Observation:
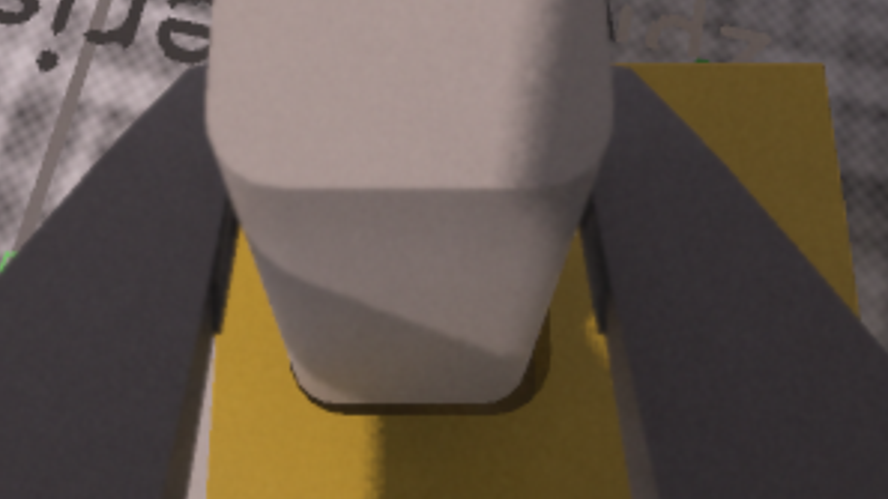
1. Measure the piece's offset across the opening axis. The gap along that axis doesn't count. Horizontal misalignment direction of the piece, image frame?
left

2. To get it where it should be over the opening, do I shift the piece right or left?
right

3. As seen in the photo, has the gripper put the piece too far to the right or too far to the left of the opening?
It has put it too far to the left.

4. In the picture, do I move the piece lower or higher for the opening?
Move it higher in the picture.

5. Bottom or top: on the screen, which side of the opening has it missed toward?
bottom

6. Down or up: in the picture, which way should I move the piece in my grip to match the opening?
up
